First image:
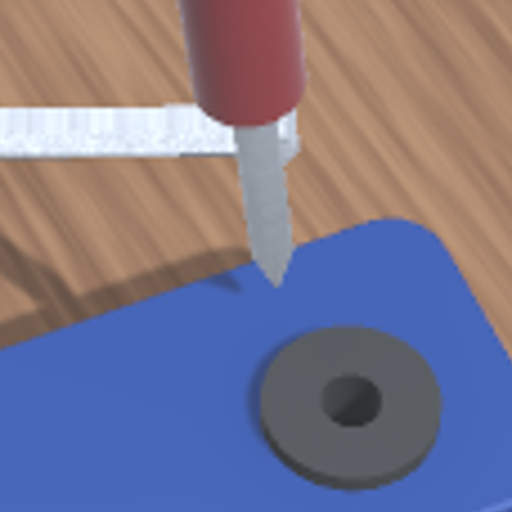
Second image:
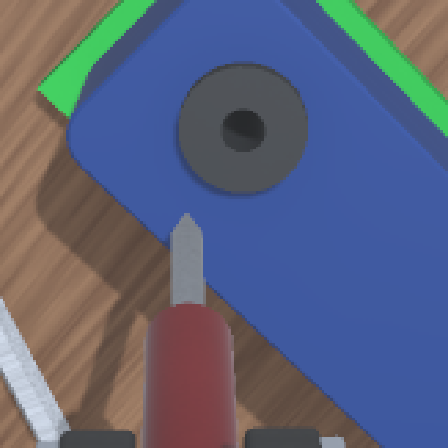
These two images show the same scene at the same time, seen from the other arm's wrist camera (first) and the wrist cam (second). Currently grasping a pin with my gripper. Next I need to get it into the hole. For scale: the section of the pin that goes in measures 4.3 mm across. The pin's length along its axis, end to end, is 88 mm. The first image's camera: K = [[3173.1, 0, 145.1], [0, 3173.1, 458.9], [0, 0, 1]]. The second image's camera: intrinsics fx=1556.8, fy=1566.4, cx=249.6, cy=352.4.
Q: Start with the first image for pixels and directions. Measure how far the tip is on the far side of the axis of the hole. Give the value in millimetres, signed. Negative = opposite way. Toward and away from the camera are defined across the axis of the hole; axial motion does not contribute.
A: 10
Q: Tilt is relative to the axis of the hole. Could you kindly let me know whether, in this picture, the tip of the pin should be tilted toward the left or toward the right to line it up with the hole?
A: The tip should be tilted toward the left.
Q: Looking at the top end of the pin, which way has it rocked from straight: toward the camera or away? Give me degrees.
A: Toward the camera, 2°
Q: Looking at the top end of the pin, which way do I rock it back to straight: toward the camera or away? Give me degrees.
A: Away from the camera, 2°
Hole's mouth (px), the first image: [351, 400]
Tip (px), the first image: [276, 284]
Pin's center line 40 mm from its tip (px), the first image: [243, 36]
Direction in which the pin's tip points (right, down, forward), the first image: [0.11, 0.50, 0.86]
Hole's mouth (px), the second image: [243, 131]
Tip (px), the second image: [186, 215]
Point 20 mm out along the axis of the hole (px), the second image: [239, 179]
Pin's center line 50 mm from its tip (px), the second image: [189, 418]
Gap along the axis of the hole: 4 mm
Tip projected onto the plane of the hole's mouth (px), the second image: [188, 205]
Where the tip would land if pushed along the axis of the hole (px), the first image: [275, 306]
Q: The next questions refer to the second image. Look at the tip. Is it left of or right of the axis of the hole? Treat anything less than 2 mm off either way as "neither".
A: Left
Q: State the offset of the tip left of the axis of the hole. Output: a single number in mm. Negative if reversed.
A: 6
